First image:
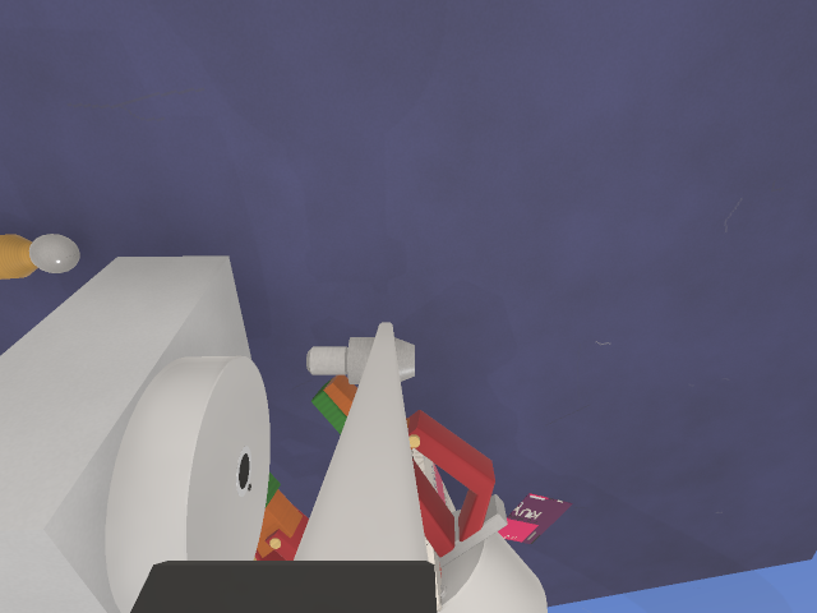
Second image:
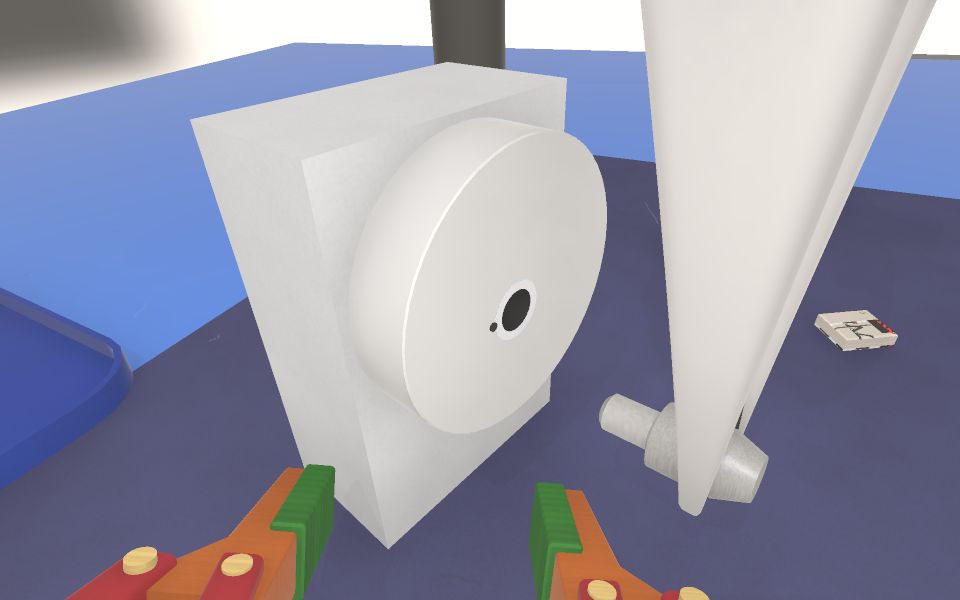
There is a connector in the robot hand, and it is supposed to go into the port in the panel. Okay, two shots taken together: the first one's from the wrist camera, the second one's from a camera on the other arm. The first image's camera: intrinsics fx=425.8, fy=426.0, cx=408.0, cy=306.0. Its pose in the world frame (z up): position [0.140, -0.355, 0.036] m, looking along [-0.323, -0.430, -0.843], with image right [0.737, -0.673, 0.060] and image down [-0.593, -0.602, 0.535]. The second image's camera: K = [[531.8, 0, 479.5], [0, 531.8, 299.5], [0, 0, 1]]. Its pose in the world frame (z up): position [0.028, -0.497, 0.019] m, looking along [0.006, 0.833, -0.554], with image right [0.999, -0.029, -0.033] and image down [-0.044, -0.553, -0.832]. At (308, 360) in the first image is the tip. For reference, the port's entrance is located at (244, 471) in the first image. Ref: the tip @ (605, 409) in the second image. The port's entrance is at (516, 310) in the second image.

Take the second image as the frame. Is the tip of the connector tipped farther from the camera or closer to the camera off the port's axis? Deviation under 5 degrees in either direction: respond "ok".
ok

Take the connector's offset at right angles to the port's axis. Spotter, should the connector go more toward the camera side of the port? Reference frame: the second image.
Yes

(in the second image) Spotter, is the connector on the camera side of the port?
No
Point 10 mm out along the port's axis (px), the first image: (279, 469)
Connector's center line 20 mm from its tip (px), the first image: (368, 360)
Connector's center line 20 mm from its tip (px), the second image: (686, 446)
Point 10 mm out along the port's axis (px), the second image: (555, 328)
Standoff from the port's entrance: 16 mm
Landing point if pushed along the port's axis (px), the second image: (552, 380)
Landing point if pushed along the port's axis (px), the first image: (260, 361)
